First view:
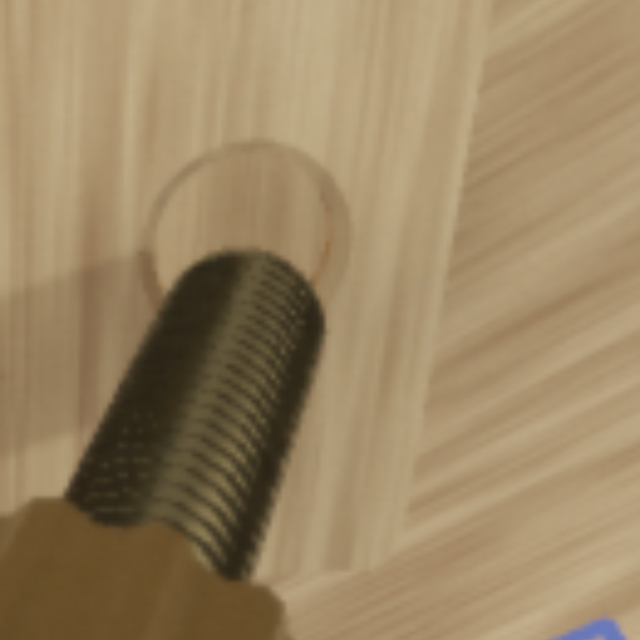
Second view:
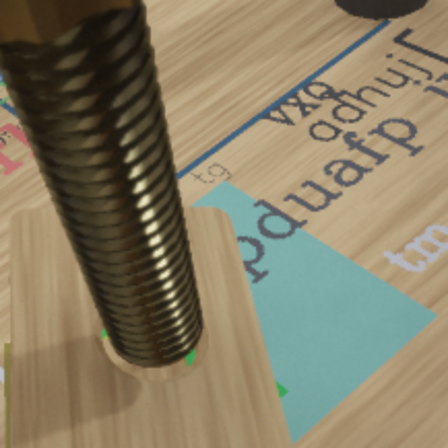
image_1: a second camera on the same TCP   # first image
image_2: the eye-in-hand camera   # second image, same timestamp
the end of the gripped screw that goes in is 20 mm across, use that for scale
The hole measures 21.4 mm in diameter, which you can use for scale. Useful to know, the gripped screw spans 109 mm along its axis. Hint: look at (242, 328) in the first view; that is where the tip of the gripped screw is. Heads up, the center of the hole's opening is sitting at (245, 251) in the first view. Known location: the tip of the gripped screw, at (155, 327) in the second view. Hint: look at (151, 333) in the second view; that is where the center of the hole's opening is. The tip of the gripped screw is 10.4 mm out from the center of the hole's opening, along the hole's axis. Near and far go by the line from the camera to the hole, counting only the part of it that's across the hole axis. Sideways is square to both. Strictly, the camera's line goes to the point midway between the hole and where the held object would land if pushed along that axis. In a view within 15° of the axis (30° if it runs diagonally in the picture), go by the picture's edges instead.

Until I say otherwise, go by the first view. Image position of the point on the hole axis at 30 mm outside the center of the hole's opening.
(290, 349)

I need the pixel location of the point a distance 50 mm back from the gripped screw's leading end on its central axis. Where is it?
(158, 534)

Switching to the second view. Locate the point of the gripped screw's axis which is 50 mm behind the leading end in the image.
(106, 160)

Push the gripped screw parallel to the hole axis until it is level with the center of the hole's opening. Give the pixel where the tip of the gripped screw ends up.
(147, 354)

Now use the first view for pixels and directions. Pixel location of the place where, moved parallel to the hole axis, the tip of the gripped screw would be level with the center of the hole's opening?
(229, 295)

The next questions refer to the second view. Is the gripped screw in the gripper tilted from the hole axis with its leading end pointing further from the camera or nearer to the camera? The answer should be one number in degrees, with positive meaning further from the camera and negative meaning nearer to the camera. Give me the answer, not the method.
8

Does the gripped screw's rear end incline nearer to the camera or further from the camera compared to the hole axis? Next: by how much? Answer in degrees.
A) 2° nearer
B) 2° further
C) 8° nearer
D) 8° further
C

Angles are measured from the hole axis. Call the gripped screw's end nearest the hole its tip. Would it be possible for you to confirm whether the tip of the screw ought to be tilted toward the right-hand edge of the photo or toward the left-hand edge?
It ought to be tilted toward the left-hand edge.

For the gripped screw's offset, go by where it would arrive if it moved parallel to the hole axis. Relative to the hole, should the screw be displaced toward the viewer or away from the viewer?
Away from the viewer

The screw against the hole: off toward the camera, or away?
toward the camera

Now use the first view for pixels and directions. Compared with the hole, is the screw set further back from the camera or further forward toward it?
Further back
